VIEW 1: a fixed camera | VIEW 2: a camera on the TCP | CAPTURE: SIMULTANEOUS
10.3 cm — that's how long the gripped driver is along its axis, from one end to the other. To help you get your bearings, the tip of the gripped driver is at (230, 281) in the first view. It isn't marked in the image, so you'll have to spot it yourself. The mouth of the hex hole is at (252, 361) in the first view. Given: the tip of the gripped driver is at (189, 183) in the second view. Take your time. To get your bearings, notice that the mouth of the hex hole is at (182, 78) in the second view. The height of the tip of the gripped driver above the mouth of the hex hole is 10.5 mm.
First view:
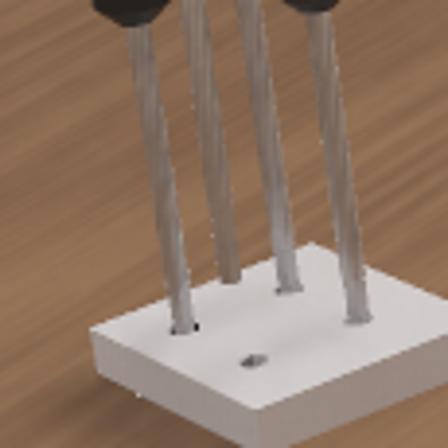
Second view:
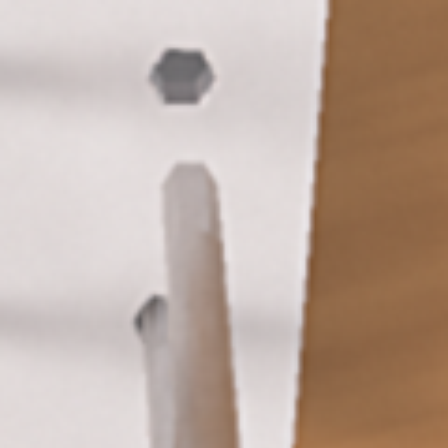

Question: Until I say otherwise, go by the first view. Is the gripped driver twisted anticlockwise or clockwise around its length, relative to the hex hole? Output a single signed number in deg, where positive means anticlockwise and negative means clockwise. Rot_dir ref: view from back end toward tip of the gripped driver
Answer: +2

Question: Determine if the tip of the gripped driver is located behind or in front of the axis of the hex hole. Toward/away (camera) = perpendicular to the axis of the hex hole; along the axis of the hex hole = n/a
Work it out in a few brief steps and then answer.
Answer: The first view: tip at (230, 281), hex hole at (252, 361)
The second view: tip at (189, 183), hex hole at (182, 78)
Let g be the gap along the axis, d the offset away from the first view's camera, and s the offset to the right in the first view
s ≈ -1.3 mm
In the first view it looks 10.5 mm out along the axis: 0.92 g + 0.39 d = 10.5
In the second view it looks -0.2 mm across the axis (right is positive): -0.63 d - 0.78 s = -0.2
Solving: g = 10.6 mm, d = 1.9 mm
Answer: behind

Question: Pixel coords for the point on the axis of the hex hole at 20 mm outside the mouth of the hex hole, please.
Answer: (231, 217)

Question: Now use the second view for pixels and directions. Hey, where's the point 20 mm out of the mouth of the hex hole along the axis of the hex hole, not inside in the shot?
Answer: (196, 213)

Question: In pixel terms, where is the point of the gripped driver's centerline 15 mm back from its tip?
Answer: (197, 295)

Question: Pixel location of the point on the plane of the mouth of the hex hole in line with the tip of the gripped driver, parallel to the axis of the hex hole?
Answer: (182, 114)

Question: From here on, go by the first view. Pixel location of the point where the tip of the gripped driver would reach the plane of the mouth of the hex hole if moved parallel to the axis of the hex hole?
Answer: (242, 356)

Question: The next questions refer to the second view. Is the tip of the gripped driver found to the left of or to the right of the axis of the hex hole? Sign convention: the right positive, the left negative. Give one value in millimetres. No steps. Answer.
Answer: -0.2
